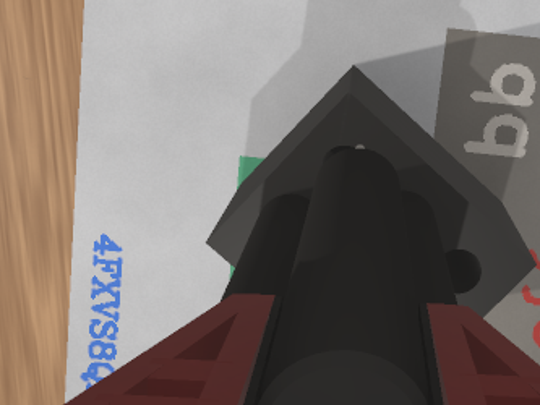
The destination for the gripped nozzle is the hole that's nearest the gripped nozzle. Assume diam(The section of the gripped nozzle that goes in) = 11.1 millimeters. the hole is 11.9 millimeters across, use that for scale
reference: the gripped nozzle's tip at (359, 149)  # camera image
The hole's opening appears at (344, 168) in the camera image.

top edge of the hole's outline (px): (344, 145)
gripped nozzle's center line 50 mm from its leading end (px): (355, 224)
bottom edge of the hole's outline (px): (344, 192)
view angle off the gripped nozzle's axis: 14°
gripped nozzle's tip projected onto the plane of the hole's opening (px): (360, 141)

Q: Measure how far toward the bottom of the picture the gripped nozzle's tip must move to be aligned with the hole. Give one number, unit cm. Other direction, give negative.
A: 0.70

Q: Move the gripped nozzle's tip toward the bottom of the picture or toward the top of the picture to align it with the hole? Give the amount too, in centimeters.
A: down, 0.70 cm

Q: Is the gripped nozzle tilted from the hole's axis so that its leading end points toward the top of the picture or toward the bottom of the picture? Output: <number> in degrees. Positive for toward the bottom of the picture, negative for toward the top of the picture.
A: 0

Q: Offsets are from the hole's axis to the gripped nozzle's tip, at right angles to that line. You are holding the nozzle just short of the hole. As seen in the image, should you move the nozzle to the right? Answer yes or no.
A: No

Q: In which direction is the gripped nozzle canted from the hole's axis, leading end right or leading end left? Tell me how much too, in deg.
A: 0°
